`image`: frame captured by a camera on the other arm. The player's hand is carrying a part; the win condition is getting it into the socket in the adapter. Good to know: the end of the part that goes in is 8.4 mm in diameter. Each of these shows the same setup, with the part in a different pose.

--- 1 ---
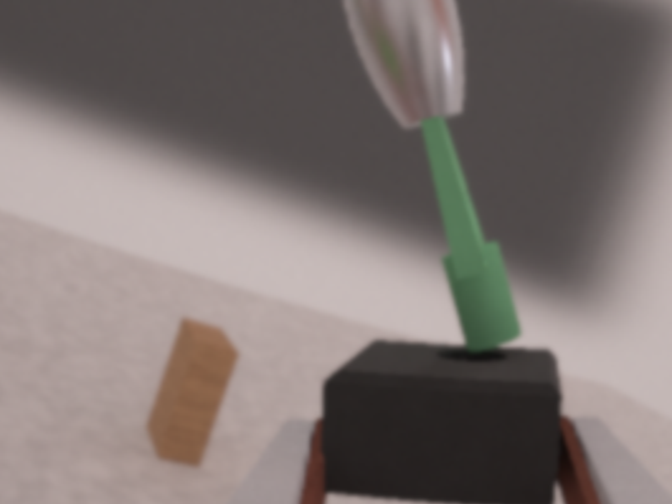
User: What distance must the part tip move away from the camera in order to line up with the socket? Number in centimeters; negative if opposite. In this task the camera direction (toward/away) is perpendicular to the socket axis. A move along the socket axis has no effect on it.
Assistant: -0.4
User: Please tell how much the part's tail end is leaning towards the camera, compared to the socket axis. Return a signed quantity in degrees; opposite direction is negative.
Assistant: 2.0
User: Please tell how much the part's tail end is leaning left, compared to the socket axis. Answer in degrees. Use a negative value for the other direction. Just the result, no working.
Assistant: 17.8

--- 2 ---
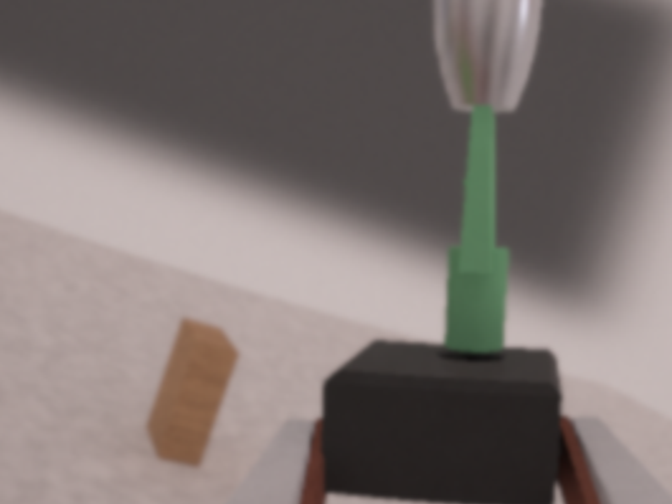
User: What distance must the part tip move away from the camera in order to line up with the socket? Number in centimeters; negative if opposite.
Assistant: 0.0
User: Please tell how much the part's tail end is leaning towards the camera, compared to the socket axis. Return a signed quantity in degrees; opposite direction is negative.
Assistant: -0.1
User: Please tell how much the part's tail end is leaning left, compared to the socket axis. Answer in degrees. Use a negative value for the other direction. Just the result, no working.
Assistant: -0.1

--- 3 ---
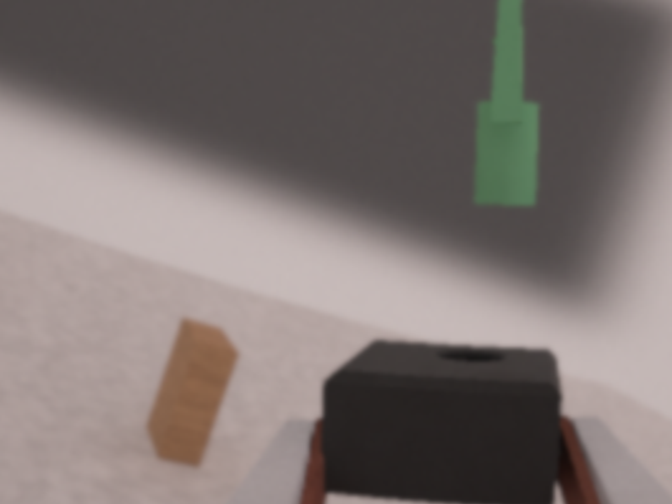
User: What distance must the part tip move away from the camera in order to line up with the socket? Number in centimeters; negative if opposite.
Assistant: 0.1
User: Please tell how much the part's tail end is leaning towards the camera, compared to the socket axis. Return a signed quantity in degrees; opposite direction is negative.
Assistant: 0.1
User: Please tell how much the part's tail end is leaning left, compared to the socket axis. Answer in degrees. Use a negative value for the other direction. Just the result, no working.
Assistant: -0.1

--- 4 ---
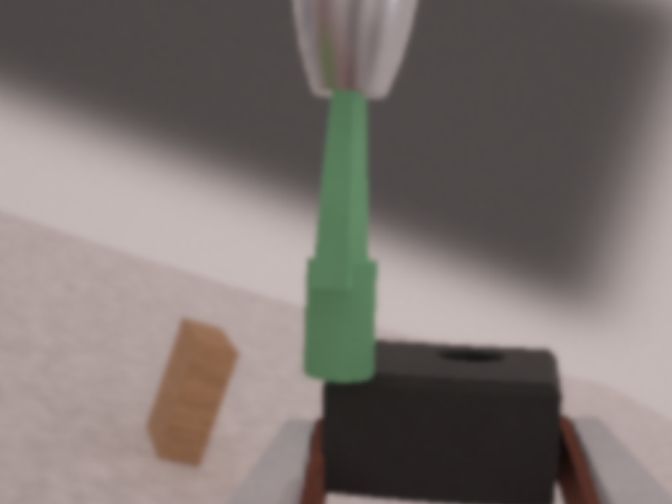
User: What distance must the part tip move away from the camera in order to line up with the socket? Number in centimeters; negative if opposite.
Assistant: 1.8
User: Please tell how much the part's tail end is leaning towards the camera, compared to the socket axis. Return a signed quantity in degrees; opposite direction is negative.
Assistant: 0.0
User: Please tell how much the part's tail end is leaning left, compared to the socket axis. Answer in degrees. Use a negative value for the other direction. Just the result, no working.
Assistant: 0.0

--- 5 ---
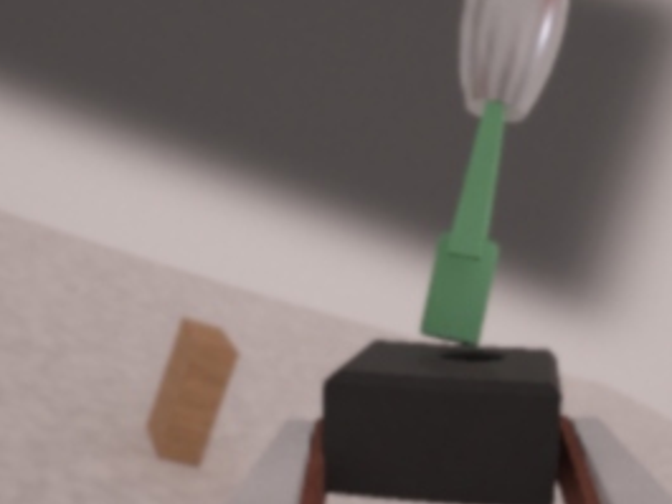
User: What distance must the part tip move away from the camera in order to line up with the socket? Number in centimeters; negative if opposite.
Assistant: 0.4
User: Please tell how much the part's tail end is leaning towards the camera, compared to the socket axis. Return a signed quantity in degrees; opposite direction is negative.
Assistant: -12.9
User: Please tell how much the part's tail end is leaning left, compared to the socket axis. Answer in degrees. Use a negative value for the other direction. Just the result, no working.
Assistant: -9.1

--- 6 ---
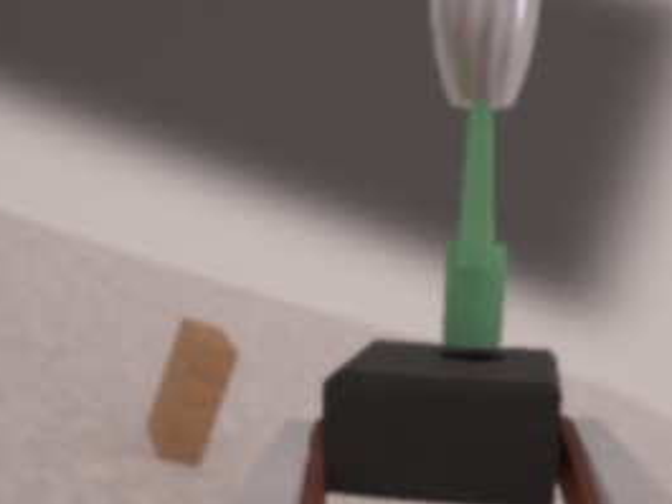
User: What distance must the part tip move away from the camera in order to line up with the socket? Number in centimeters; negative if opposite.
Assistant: 0.0
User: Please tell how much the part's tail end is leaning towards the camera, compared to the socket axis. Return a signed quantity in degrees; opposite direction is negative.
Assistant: 0.0
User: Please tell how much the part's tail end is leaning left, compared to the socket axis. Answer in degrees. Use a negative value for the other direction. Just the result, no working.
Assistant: 0.0
